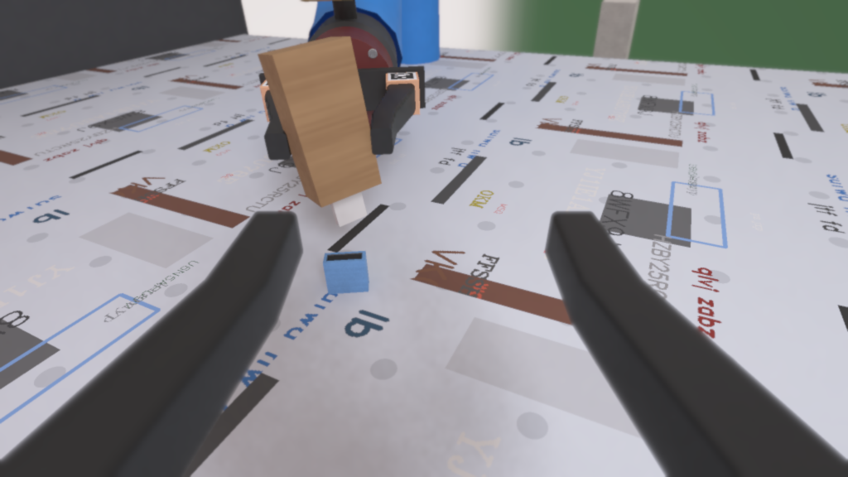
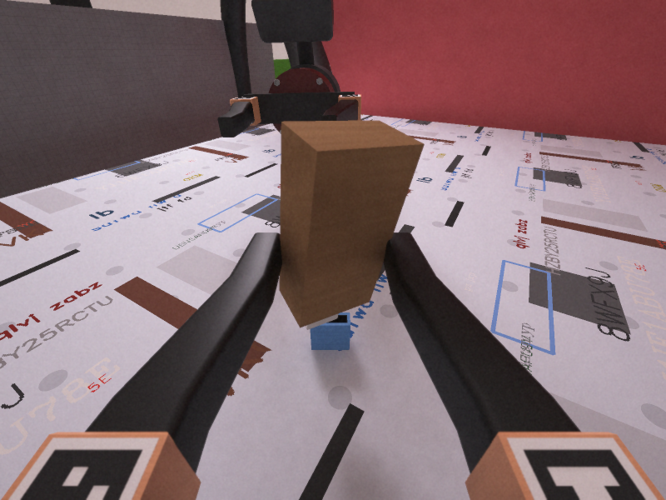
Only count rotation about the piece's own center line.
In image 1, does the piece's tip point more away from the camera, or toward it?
Away
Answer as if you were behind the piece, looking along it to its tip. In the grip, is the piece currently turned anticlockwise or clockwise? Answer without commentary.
Anticlockwise
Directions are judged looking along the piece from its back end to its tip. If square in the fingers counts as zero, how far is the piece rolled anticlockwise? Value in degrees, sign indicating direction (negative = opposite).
30
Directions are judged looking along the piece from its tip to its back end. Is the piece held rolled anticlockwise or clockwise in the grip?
Clockwise
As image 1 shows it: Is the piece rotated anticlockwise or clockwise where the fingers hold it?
Anticlockwise
